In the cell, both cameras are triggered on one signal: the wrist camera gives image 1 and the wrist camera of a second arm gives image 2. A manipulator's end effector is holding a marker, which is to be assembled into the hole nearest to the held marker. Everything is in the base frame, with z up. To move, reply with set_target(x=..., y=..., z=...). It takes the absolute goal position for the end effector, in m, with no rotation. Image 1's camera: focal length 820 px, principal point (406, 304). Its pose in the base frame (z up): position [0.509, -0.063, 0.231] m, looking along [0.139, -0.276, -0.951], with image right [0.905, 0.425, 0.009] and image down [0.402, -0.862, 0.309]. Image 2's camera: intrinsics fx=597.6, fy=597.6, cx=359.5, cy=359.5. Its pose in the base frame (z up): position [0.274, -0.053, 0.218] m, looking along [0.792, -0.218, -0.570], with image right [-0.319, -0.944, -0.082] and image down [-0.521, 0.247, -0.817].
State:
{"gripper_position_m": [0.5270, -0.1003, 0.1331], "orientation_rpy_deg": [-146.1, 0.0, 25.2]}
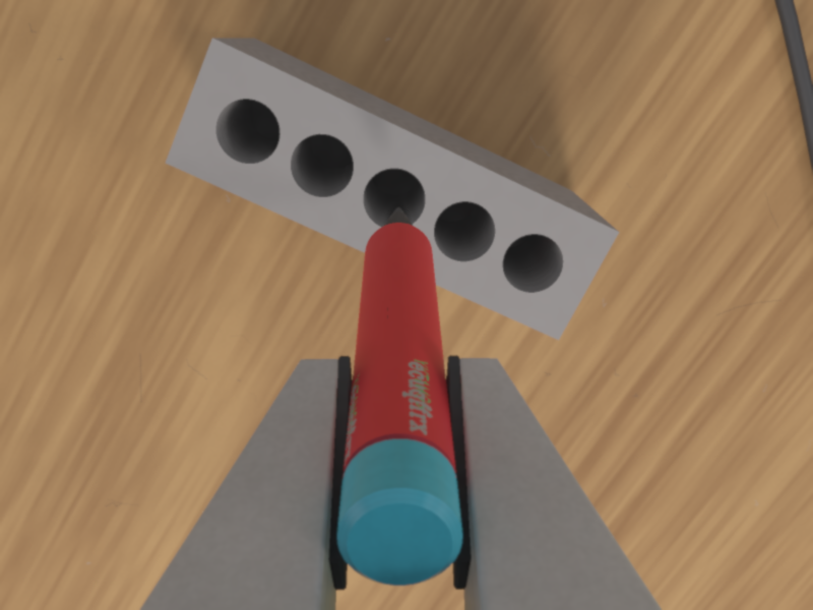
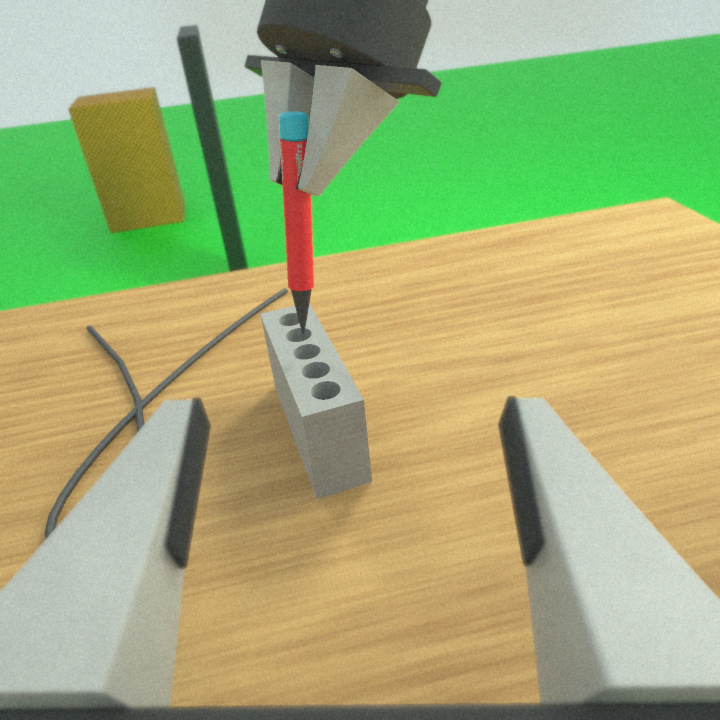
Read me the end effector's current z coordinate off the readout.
0.1331 m
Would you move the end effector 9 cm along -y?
set_target(x=0.5270, y=-0.1903, z=0.1331)
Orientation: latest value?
[-146.1, 0.0, 25.2]
